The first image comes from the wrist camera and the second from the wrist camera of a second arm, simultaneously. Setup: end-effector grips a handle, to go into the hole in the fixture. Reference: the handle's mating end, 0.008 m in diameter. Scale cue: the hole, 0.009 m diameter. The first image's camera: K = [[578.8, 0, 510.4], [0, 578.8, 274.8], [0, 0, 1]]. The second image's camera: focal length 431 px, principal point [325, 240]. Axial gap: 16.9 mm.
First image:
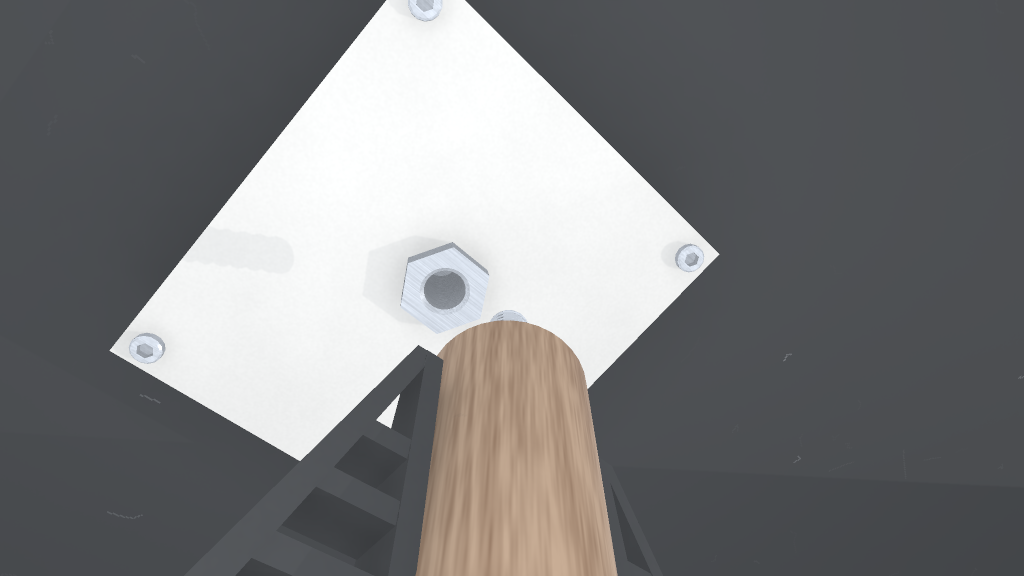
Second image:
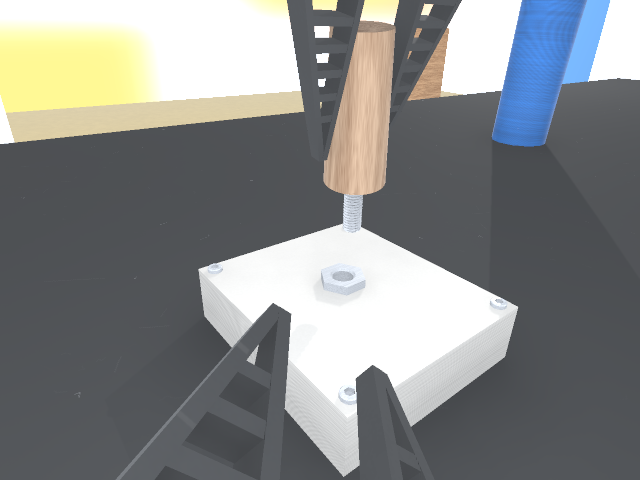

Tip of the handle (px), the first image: [508, 328]
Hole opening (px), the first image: [445, 291]
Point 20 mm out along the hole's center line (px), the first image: [450, 330]
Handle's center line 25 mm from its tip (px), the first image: [506, 399]
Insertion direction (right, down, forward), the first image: [-0.15, -0.33, 0.93]
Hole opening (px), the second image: [342, 274]
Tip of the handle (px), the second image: [351, 227]
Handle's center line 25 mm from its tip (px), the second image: [354, 175]
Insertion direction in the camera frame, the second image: [-0.02, 0.89, 0.45]
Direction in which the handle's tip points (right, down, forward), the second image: [-0.01, 0.81, 0.58]
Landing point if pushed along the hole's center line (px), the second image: [349, 262]
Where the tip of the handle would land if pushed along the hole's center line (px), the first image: [497, 296]
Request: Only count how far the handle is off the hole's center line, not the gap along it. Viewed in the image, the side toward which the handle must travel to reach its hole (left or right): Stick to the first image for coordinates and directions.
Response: Left
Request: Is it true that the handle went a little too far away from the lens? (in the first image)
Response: Yes
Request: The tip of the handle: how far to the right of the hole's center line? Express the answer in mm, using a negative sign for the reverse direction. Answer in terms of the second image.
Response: +2.8
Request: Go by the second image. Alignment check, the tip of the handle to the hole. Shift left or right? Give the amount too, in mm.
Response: 2.8 mm left
